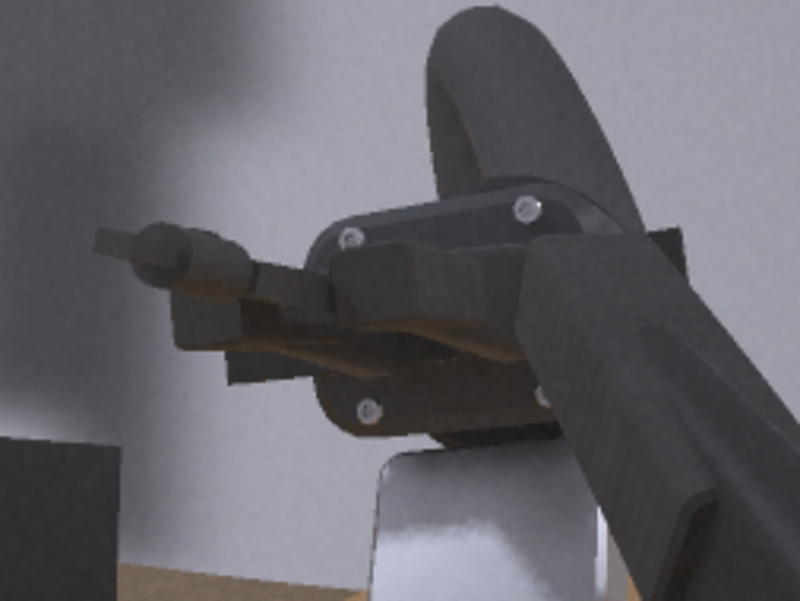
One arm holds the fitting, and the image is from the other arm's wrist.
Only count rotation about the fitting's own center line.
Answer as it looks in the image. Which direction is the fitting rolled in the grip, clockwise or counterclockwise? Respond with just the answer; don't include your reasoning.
Clockwise

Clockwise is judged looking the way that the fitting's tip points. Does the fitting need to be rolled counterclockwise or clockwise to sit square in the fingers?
Clockwise
